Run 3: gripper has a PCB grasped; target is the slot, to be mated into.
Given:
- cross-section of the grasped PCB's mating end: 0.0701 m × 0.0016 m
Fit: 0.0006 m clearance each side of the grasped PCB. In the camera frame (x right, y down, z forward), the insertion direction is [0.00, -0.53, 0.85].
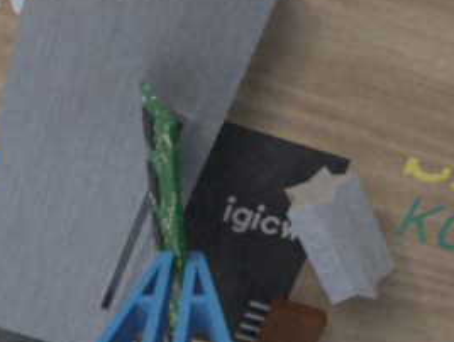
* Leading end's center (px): [153, 206]
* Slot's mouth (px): [138, 224]
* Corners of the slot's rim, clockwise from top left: [174, 120], [184, 124], [108, 310], [100, 307]
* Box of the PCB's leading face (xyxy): [138, 85, 165, 308]
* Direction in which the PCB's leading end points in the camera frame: [-0.29, -0.41, 0.86]
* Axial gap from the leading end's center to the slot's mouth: 7 mm
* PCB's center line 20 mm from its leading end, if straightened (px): [142, 245]
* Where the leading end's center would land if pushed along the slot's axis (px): [156, 194]
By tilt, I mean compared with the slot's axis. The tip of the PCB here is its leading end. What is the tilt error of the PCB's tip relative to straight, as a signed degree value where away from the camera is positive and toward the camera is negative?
+12°
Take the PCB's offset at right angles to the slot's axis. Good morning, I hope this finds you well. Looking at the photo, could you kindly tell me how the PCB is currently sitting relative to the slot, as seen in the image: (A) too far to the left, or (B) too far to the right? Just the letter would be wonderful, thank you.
B
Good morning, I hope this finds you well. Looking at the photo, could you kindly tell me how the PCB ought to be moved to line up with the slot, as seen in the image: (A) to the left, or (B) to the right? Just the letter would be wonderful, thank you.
A
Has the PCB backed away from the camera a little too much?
No
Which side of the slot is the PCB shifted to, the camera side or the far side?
The camera side, 12 mm.
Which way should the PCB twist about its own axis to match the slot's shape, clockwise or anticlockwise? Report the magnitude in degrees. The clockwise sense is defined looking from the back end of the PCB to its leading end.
Clockwise, 24°
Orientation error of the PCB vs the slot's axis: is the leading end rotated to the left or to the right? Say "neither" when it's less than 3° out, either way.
Left
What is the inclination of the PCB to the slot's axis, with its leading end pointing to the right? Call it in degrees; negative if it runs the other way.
-14
